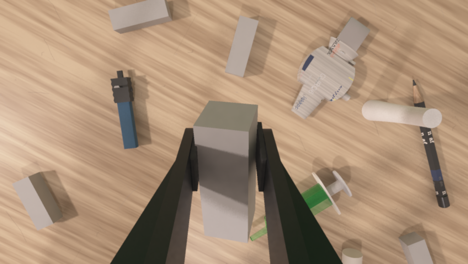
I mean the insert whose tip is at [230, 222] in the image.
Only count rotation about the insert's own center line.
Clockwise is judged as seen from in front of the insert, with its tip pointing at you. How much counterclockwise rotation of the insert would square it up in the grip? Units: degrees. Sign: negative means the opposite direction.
-13
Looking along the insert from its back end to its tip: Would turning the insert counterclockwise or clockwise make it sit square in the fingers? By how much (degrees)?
13 degrees counterclockwise
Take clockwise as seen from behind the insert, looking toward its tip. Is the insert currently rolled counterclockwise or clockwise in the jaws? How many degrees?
13 degrees clockwise
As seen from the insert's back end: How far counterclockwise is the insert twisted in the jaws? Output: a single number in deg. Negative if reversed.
-13
